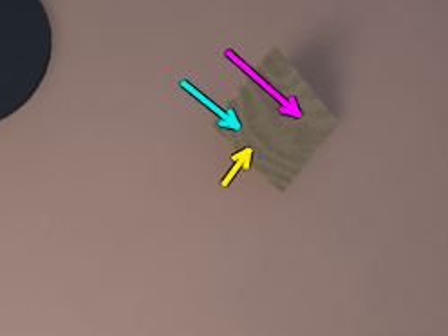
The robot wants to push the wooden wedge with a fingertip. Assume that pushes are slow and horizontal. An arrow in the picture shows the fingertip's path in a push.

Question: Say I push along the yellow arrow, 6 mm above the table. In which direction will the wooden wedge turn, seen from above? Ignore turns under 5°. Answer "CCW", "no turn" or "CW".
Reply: no turn
